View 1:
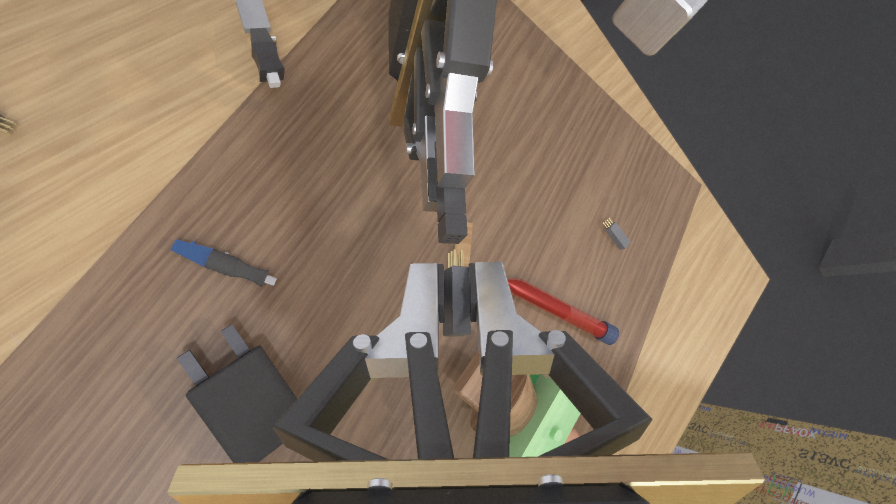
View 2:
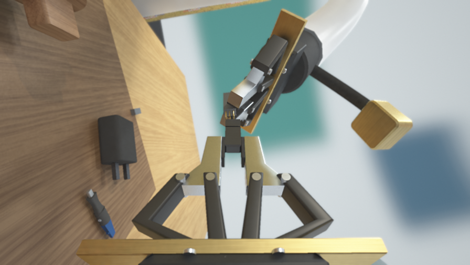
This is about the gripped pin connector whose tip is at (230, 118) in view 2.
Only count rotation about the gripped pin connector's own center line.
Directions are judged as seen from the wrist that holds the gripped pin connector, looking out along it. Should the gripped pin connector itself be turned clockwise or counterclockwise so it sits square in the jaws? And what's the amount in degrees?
counterclockwise, 23 degrees
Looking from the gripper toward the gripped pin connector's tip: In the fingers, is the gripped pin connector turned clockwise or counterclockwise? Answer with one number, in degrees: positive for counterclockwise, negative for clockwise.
-23
